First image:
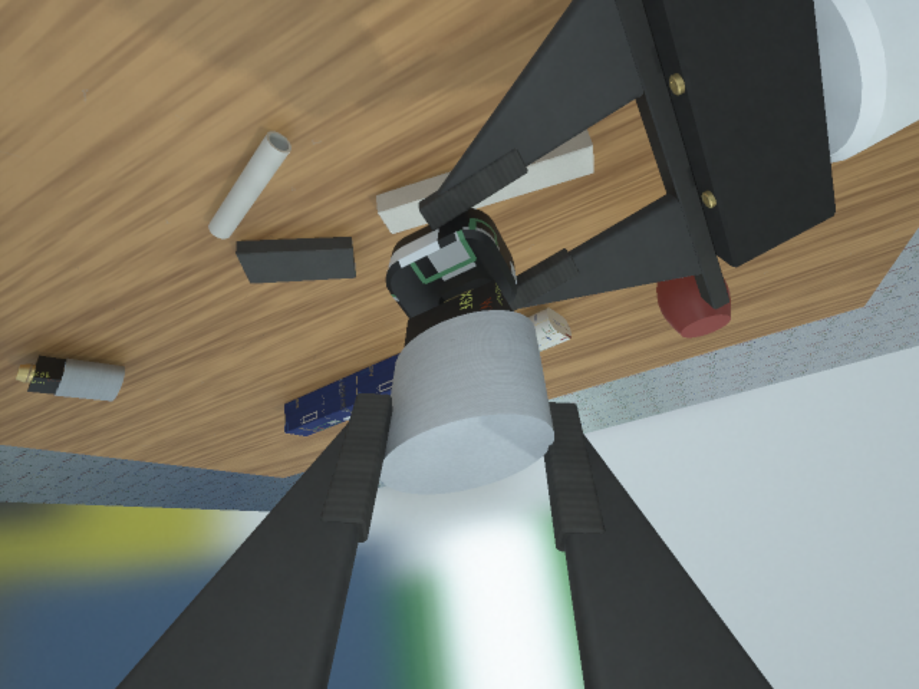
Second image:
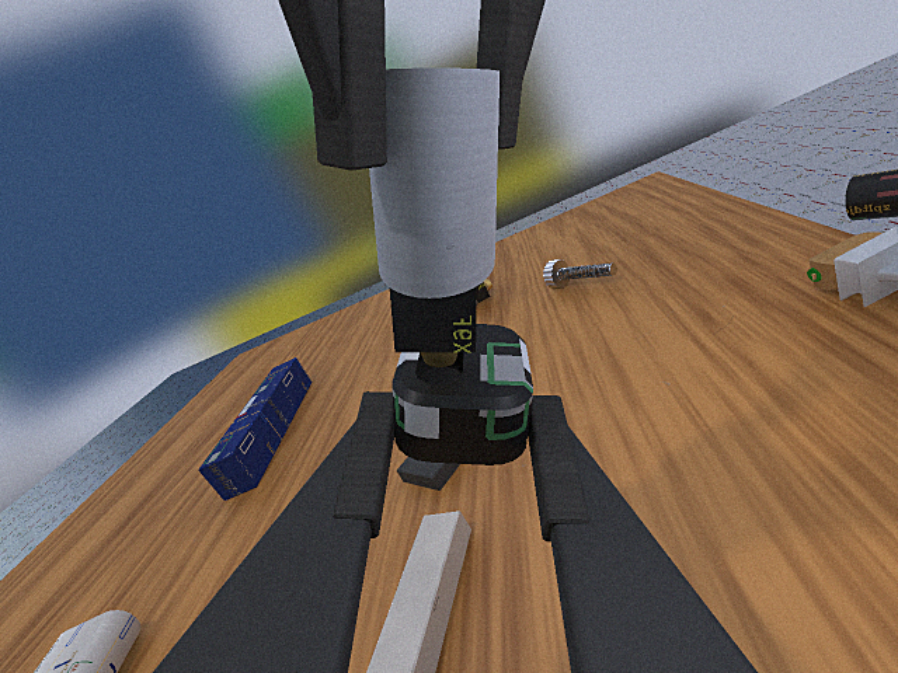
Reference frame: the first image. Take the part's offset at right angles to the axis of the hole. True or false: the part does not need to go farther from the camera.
True

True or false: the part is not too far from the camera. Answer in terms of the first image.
False

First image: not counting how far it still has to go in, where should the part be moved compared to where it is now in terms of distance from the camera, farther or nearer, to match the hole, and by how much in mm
nearer, 1 mm

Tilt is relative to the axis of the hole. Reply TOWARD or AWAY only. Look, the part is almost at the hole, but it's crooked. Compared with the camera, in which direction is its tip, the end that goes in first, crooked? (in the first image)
TOWARD

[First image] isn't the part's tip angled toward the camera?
yes

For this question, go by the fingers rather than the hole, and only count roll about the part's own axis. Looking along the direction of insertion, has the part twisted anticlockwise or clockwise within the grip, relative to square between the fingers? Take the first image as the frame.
anticlockwise

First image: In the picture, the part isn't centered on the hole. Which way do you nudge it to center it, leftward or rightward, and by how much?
Rightward, 2 mm

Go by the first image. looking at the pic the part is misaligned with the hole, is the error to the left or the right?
to the left

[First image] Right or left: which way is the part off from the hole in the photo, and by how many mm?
Left, 2 mm
